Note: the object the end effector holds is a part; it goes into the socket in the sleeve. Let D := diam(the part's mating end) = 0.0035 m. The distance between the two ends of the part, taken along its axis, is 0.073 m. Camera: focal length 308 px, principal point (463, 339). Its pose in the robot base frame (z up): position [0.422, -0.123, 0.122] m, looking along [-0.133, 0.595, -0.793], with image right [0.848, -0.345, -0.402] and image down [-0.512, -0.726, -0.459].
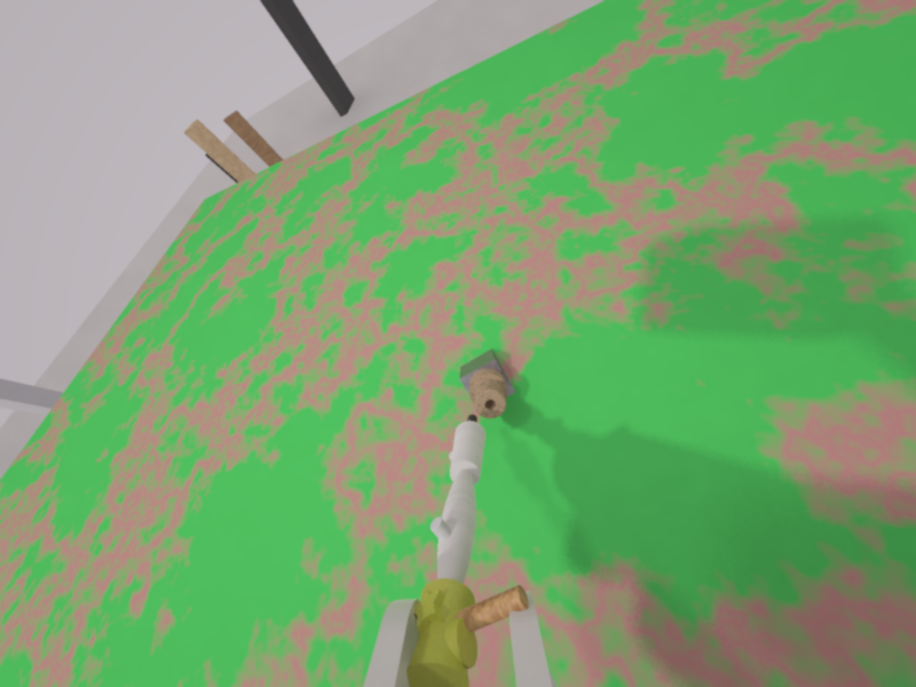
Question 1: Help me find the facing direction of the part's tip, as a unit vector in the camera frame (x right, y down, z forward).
[0.10, -0.25, 0.96]
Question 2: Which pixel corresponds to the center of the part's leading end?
(472, 418)
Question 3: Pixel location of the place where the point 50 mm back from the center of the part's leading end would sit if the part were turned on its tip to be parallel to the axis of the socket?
(474, 533)
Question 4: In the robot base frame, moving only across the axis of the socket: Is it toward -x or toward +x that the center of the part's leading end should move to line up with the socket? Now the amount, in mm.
+x, 8.1 mm
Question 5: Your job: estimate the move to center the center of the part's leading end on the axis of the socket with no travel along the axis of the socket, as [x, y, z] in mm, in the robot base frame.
[8.1, 0.6, 0.7]
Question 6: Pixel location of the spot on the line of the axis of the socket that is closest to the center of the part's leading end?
(490, 405)
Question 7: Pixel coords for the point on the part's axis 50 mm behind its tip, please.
(456, 538)
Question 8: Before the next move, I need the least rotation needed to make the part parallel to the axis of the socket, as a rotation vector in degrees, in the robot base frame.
[1, 3, 3]
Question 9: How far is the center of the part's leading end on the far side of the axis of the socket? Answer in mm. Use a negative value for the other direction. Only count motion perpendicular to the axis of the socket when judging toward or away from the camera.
4.5
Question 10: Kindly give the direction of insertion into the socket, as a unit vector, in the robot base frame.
[0.00, 0.74, -0.68]
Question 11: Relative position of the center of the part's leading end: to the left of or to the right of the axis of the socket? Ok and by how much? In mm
Left, 6.8 mm
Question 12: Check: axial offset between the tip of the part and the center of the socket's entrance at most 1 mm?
Yes
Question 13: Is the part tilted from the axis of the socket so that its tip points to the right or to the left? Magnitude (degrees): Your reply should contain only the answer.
Right, 5°
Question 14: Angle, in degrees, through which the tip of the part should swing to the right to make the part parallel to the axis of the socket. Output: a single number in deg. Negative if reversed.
-5
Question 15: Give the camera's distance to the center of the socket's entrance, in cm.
11.4 cm
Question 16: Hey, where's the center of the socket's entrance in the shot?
(490, 404)
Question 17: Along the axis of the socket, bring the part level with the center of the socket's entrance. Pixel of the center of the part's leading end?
(472, 417)
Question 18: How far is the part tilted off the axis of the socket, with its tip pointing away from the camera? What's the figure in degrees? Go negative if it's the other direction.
-1
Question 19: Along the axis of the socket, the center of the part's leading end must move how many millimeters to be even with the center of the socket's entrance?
0.4 mm
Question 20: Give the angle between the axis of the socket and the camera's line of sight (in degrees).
25°
